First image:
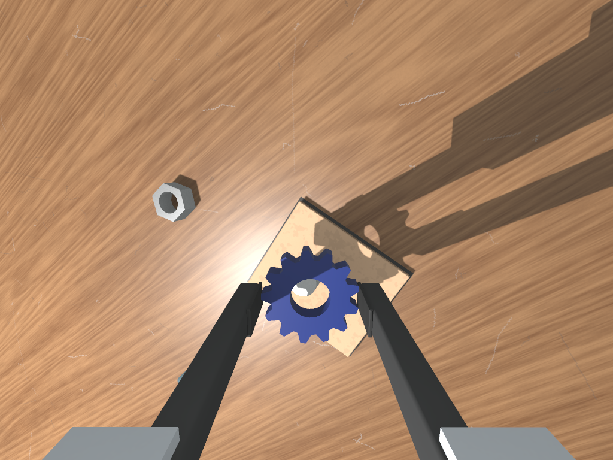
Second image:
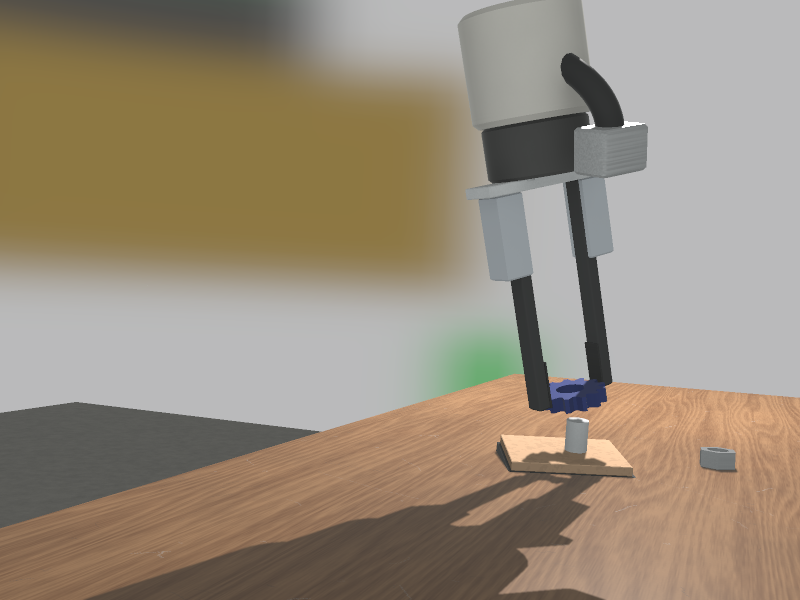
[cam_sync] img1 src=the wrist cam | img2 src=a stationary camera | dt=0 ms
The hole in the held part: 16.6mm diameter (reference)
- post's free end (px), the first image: (303, 283)
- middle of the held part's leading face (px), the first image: (310, 290)
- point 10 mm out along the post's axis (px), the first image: (297, 289)
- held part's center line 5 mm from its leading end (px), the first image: (310, 295)
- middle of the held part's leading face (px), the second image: (572, 402)
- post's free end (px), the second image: (577, 420)
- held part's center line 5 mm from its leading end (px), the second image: (571, 393)
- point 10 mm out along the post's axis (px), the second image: (579, 403)
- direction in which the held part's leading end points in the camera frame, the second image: [0.17, 0.97, 0.16]
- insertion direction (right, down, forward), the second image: [-0.05, 0.99, 0.12]
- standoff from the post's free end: 0.011 m
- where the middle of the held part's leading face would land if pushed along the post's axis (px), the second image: (570, 421)
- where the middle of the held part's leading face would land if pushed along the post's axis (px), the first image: (315, 283)
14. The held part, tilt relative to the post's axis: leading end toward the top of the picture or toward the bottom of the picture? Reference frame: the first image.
up
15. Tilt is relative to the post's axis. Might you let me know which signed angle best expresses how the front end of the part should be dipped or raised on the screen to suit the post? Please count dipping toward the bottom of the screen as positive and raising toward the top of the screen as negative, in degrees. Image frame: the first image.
+5°
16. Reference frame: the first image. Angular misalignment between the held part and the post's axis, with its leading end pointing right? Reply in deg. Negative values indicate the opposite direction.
-12
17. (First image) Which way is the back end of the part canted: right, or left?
It's canted right.
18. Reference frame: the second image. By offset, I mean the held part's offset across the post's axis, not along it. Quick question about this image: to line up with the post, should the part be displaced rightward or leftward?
It should be displaced rightward.
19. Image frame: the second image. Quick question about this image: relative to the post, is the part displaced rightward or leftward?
It's displaced leftward.
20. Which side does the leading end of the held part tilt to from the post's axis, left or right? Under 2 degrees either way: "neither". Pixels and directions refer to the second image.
right
